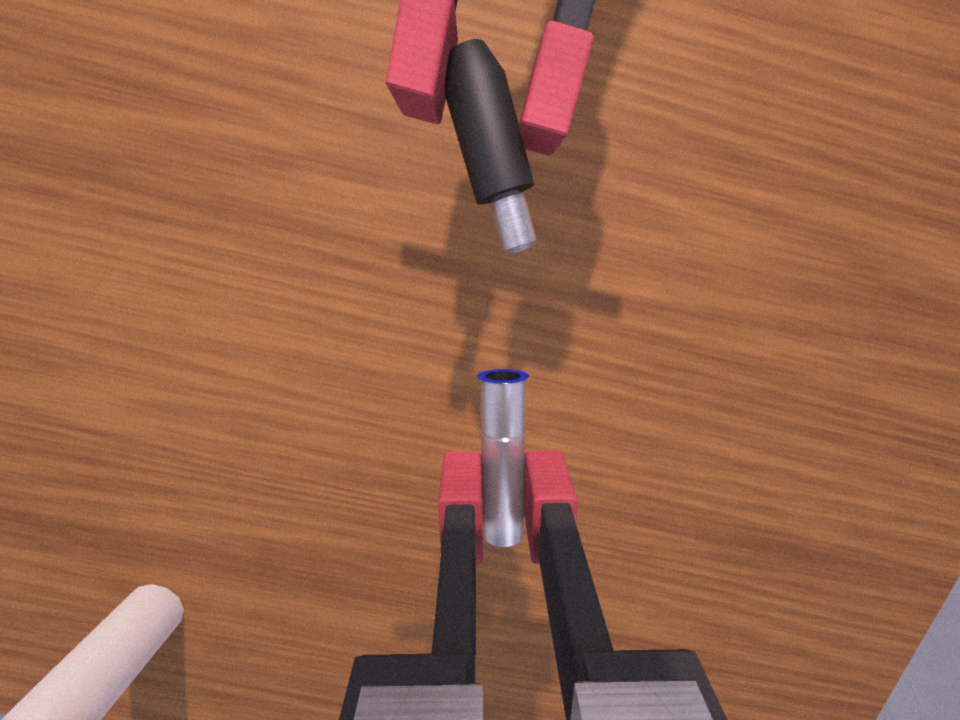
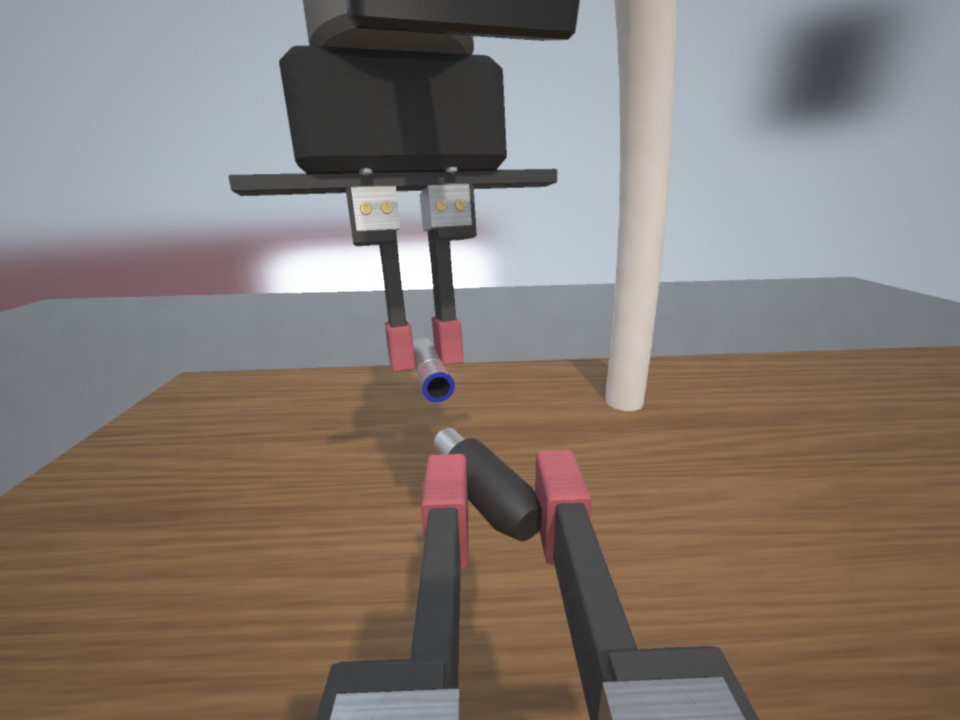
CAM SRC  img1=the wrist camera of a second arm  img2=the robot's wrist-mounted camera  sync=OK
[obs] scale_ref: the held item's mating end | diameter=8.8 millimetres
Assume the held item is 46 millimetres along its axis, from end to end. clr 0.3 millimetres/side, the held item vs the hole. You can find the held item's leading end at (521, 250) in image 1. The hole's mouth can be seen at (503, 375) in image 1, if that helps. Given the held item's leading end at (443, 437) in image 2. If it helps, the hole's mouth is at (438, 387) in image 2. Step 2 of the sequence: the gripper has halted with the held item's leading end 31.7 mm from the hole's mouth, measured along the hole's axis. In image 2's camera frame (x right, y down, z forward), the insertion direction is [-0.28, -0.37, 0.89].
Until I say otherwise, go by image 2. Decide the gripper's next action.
Tilt the held item's tail end 15 deg left and 6 deg toward the camera, pivoting on its tip. Shift the held item 5 mm right and 2 mm toward the camera. Then slide it straight in.
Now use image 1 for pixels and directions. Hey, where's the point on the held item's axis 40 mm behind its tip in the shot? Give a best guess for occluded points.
(473, 80)
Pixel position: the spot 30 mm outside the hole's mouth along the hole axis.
(502, 258)
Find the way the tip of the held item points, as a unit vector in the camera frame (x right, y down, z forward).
[0.29, 0.93, 0.20]
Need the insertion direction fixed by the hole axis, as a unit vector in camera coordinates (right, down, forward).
[0.01, 0.97, 0.23]
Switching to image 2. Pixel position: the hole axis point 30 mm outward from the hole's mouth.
(455, 425)
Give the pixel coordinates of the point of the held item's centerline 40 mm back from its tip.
(515, 510)
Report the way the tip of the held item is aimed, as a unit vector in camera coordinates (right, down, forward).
[-0.54, -0.34, 0.77]
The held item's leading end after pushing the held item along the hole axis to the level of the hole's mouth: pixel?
(427, 395)
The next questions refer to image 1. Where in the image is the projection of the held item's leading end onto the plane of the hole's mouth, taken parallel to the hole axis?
(520, 372)
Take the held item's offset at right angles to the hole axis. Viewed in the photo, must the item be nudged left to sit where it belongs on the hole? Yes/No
Yes
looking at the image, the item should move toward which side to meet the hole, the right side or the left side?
the left side
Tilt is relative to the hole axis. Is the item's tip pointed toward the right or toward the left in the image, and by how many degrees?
Toward the right, 16°
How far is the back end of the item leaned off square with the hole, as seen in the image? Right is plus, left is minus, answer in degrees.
-16°
